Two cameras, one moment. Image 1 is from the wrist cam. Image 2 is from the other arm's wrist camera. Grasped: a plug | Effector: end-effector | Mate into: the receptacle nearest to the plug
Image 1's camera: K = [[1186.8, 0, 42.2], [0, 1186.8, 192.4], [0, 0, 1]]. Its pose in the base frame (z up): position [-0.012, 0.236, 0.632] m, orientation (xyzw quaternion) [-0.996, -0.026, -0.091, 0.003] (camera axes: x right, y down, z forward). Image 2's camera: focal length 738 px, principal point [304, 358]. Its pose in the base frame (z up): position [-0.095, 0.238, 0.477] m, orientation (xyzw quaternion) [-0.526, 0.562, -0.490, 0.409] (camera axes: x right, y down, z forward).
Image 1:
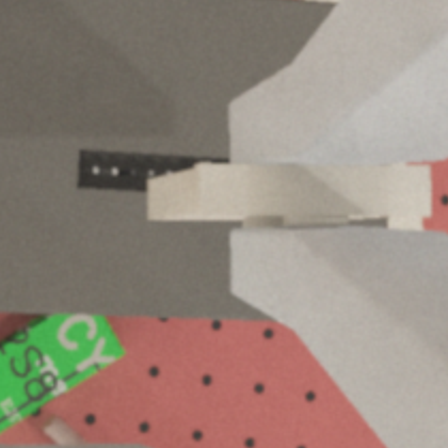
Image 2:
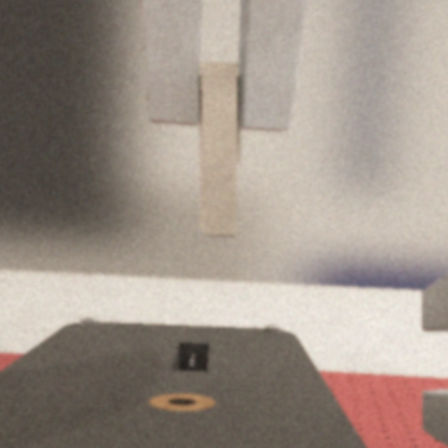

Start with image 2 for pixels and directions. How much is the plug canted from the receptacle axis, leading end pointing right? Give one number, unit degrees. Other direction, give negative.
3
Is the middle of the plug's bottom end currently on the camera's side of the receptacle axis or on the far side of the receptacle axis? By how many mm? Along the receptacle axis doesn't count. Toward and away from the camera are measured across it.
Far side, 5 mm
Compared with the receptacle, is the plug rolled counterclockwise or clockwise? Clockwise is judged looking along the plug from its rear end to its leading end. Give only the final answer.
Counterclockwise
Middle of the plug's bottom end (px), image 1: [240, 200]
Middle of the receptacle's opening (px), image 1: [163, 173]
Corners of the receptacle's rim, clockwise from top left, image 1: [79, 149], [246, 159], [245, 197], [77, 188]
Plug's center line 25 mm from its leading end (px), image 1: [308, 191]
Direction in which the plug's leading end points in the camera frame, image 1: [-0.16, 0.05, 0.99]
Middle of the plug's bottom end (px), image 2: [217, 232]
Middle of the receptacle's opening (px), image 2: [192, 355]
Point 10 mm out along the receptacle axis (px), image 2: [193, 301]
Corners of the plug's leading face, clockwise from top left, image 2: [201, 229], [228, 229], [237, 236], [204, 236]
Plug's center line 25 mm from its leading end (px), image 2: [215, 91]
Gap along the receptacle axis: 23 mm
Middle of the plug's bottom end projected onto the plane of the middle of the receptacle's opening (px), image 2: [213, 351]
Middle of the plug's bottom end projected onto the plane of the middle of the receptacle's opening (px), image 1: [191, 199]
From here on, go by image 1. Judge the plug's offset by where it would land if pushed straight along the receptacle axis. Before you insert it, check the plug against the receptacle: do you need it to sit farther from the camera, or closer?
Closer
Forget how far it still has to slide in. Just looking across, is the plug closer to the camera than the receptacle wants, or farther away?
farther away
